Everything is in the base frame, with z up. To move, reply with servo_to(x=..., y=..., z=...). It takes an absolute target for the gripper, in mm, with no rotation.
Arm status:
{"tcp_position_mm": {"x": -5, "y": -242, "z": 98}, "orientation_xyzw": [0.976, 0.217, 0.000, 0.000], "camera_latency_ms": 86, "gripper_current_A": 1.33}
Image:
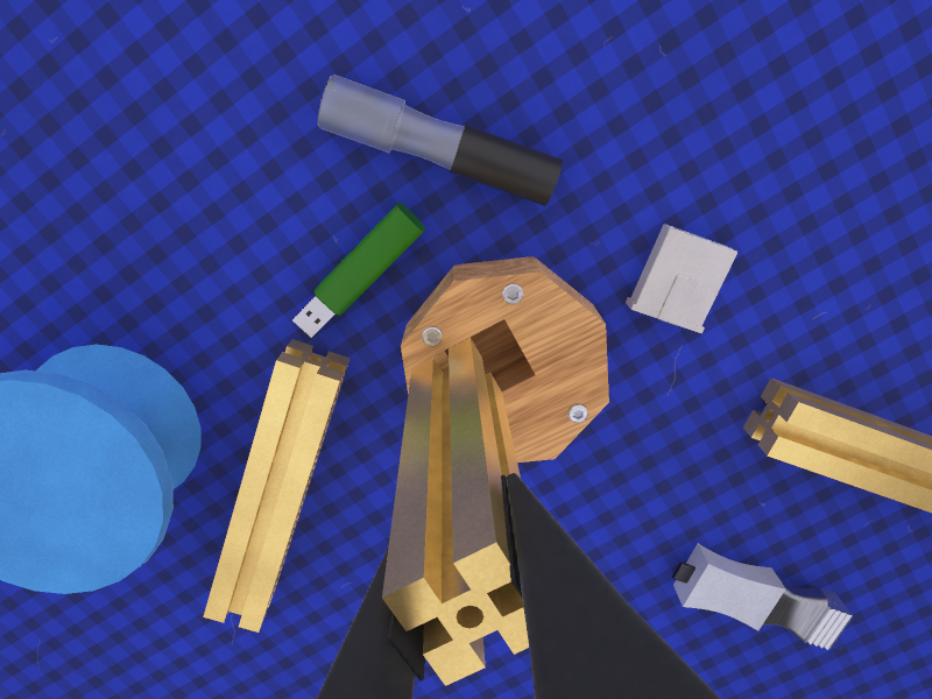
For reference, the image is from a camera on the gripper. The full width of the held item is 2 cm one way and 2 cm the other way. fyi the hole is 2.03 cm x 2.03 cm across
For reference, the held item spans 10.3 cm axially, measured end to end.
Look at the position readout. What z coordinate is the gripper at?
98 mm
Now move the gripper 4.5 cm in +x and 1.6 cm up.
servo_to(x=40, y=-242, z=114)
